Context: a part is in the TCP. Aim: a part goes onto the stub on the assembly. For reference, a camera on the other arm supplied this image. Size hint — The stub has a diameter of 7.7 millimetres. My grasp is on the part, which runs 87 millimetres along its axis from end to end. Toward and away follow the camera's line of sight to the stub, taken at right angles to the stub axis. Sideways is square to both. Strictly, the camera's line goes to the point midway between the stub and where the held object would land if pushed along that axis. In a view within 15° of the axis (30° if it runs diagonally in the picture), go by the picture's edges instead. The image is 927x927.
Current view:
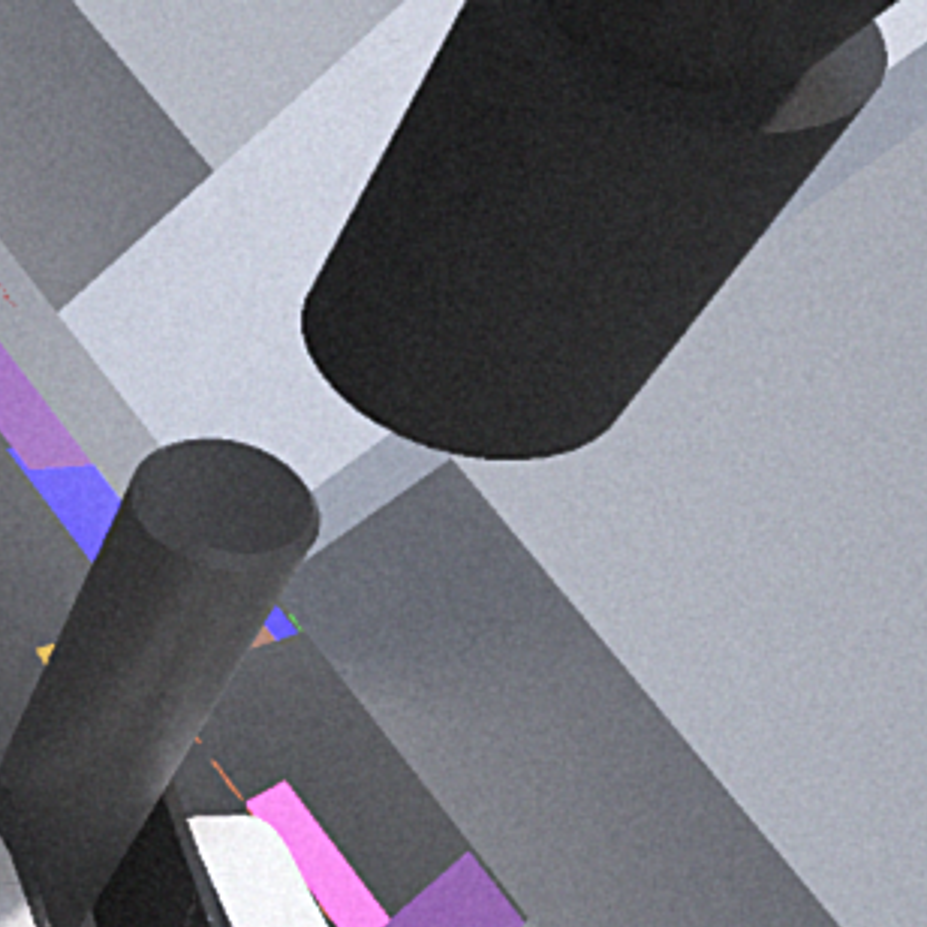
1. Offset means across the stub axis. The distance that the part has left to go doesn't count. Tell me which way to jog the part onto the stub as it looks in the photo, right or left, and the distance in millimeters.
Left, 5.1 millimeters
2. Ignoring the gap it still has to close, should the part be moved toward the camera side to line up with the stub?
Yes
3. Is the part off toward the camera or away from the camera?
away from the camera
